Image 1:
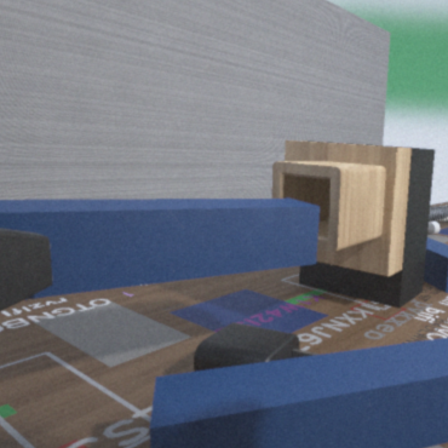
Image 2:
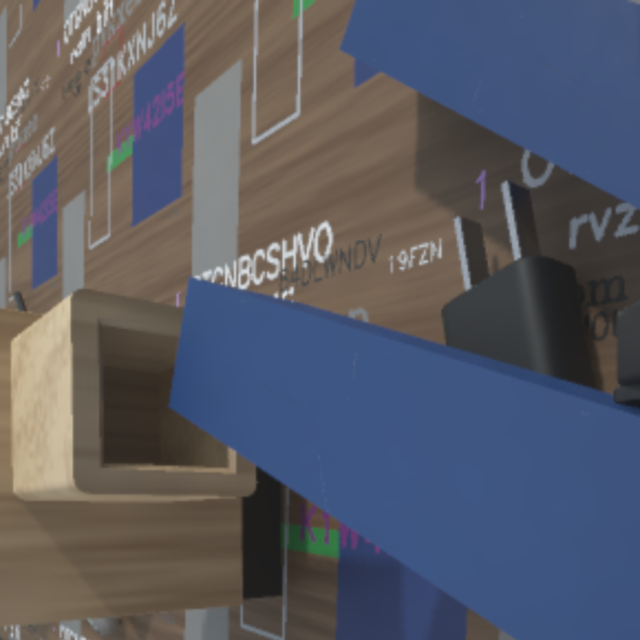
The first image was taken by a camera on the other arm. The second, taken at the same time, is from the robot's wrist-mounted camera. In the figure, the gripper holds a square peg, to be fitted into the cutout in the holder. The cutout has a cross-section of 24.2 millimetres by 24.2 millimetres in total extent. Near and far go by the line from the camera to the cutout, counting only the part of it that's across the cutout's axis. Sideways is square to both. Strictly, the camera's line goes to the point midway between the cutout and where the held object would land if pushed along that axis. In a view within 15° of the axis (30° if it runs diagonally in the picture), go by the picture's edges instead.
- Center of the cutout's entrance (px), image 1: (304, 205)
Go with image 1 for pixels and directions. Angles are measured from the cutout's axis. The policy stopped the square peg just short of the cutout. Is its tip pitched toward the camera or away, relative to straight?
Its tip is pitched toward the camera.
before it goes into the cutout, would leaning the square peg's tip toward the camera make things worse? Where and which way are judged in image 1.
yes
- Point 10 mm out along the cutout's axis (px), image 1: (289, 207)
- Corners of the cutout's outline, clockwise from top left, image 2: (104, 323), (229, 344), (231, 468), (106, 462)
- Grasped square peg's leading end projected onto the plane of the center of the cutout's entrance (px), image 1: (318, 226)
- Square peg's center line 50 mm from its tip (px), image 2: (403, 428)
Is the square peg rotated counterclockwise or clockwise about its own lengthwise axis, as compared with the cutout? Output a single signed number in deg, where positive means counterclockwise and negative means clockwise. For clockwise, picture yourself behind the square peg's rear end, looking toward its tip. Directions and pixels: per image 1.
-1
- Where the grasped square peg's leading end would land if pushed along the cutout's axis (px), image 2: (209, 363)
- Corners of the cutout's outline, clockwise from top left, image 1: (282, 174), (329, 179), (326, 237), (281, 229)
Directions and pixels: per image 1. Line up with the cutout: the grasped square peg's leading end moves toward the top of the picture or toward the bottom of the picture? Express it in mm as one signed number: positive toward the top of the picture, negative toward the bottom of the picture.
+9.6
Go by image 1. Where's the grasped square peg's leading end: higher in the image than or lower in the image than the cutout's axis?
Lower
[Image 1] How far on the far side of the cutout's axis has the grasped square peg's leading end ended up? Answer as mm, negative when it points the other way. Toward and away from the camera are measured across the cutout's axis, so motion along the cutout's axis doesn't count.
-5.4
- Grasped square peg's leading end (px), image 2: (237, 353)
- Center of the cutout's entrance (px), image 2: (171, 400)
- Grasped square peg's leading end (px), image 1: (302, 229)
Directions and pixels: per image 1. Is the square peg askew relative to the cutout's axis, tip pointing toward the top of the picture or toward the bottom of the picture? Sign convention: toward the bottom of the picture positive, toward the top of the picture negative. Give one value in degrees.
+7
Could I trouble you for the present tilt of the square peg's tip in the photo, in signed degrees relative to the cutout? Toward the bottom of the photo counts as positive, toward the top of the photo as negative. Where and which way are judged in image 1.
+7°
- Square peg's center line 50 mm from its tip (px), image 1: (167, 238)
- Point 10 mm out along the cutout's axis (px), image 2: (195, 392)
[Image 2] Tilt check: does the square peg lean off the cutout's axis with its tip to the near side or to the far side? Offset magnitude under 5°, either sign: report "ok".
Far side
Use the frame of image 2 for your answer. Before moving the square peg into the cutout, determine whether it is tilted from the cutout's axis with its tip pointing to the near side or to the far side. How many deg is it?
Far side, 10°
